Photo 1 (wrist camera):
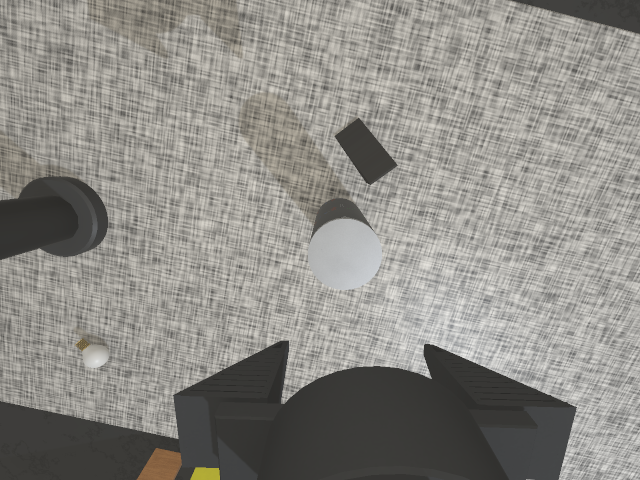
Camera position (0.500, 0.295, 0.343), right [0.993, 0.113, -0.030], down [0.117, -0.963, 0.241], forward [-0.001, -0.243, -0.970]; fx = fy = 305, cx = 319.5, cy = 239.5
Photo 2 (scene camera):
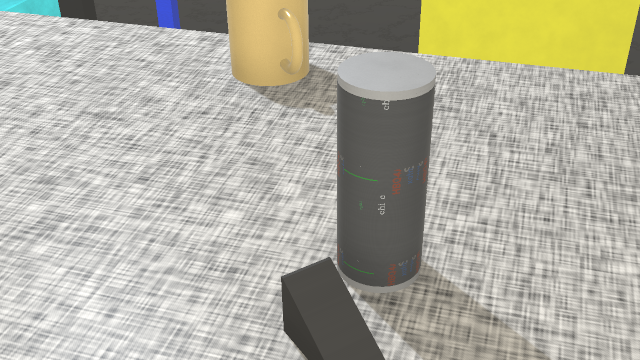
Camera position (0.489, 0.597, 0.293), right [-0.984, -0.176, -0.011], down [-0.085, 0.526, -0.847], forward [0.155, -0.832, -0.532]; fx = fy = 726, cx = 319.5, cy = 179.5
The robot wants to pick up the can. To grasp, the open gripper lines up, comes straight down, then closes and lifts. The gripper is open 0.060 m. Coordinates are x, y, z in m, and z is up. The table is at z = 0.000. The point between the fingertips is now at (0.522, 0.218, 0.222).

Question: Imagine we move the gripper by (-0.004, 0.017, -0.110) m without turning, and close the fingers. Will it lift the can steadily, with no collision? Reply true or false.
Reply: true
